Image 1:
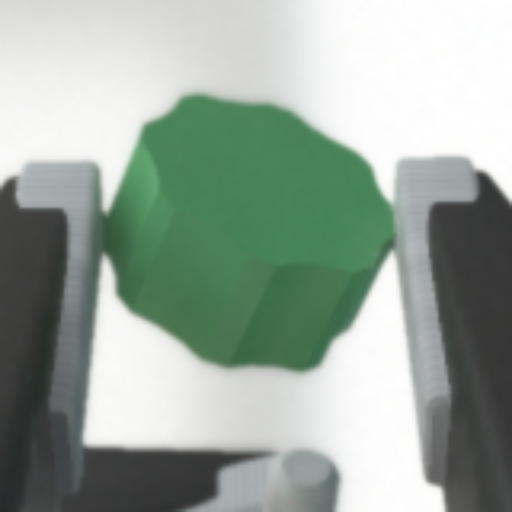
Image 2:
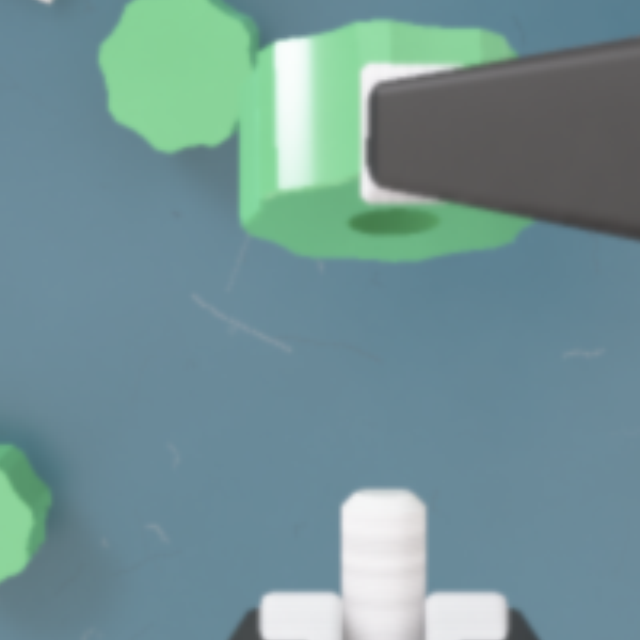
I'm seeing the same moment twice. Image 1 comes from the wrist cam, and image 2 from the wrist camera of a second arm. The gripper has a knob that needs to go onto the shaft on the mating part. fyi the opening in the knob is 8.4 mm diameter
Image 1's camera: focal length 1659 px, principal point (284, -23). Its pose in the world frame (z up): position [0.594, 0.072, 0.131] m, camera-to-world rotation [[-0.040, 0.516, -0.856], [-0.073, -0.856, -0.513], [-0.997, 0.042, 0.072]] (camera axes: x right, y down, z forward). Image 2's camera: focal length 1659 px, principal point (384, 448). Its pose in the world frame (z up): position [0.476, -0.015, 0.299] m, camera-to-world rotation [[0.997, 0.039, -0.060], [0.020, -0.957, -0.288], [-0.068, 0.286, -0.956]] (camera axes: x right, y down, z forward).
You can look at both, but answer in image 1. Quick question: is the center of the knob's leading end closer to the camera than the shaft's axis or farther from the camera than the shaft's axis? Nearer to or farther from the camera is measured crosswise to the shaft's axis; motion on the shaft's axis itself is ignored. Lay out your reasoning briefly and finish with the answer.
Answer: Image 1: leading end at (225, 279), shaft at (306, 466)
Image 2: leading end at (393, 222), shaft at (384, 493)
Let g be the gap along the axis, d the offset away from image 1's camera, and s the offset to the right in image 1
s ≈ -10.7 mm
In image 1 it looks 16.6 mm out along the axis: 0.7 g + 0.71 d + 0.03 s = 16.6
In image 2 it looks 0.9 mm across the axis (right is positive): -0.99 d + 0.1 s = 0.9
Solving: g = 26.2 mm, d = -2.0 mm
So: closer
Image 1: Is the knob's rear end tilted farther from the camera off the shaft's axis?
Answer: yes
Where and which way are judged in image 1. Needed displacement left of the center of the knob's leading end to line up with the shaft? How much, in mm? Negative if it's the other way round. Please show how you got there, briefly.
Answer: Leading end at (225, 279), shaft at (306, 466)
Gap along the axis ≈ 26.2 mm
Pushed straight on, it lands at (206, 467)
Its miss has a component of 98.6 px left
Scale that way ≈ 9.2 px/mm
Offset = 98.6 / 9.2 = 10.7 mm
So: -10.7
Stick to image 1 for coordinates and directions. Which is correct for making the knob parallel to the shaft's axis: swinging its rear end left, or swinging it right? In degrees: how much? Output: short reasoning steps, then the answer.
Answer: Leading end at (225, 279)
10 mm back along its center line: (260, 202)
If it were straight, that would be at (233, 199)
The difference has a component of 27.5 px right
At about 10.23 px/mm, that's 27.5 / 10.23 = 2.7 mm
Its rear end leans asin(2.7 / 10) = 16° that way, so its leading end points left
So: left, 16°
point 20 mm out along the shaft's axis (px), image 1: (325, 326)
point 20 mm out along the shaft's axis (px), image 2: (384, 288)
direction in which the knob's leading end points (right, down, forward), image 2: [0.03, 0.99, -0.15]
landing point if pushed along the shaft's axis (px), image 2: (393, 510)
